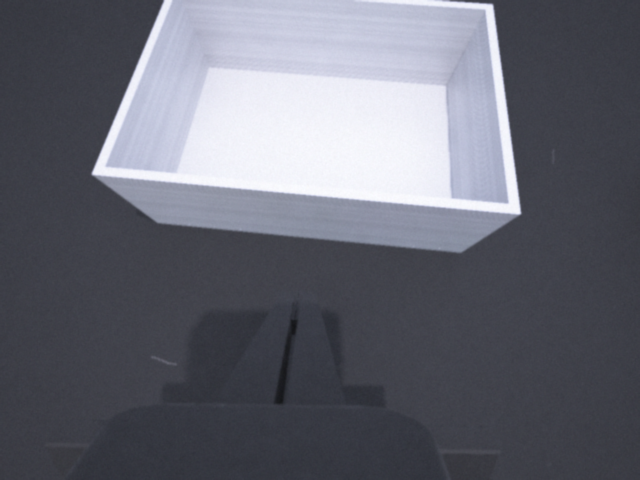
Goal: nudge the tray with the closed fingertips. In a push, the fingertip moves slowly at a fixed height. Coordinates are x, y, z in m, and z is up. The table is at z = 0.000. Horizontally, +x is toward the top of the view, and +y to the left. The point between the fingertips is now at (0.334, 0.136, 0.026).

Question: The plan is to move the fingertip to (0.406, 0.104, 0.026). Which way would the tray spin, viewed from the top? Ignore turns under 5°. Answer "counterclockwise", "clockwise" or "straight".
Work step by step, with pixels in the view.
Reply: The push goes from (299, 297) to (362, 162).
In the view, it goes mostly up.
The center of mass is at (317, 128). Projected to the push's height, it's at (317, 119).
The push's line passes right of the center of mass.
Pushing up, right of the center of mass, turns it counterclockwise.
Answer: counterclockwise

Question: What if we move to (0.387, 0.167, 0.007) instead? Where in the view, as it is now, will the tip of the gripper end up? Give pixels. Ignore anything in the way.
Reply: (248, 209)

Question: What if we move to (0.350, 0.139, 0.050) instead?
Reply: (286, 249)

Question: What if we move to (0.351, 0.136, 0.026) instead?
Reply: (299, 260)
